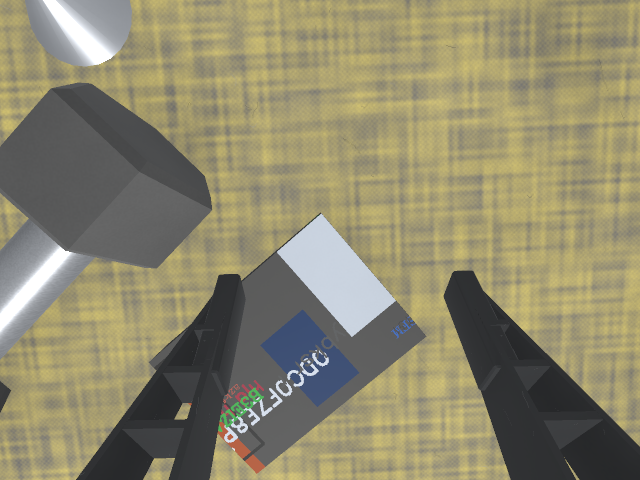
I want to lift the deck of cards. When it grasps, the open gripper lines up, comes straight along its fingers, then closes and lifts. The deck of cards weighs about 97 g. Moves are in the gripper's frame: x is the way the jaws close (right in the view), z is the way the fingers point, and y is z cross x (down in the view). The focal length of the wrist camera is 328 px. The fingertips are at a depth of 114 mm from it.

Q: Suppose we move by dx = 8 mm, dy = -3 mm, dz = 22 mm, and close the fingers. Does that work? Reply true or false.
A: false
